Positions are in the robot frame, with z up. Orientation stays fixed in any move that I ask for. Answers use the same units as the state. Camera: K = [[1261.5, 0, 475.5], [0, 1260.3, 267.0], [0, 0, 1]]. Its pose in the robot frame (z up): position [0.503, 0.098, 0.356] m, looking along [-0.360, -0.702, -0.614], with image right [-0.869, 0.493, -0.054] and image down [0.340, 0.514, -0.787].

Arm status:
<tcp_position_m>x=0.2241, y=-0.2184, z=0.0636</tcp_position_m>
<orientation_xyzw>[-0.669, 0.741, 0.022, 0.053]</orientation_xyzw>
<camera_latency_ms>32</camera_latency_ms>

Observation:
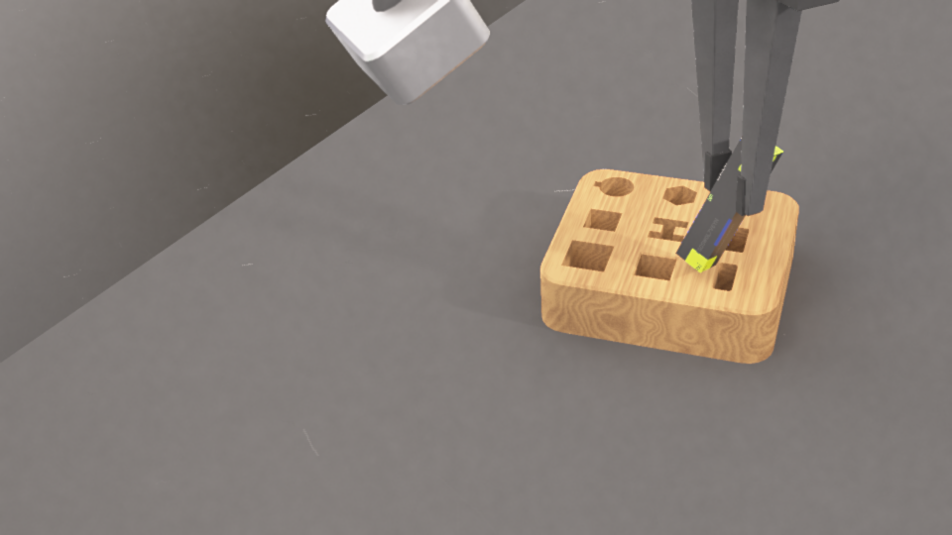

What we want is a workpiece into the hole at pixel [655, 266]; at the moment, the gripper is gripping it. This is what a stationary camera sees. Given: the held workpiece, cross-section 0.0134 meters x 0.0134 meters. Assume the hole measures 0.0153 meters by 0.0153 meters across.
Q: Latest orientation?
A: [-0.669, 0.741, 0.022, 0.053]
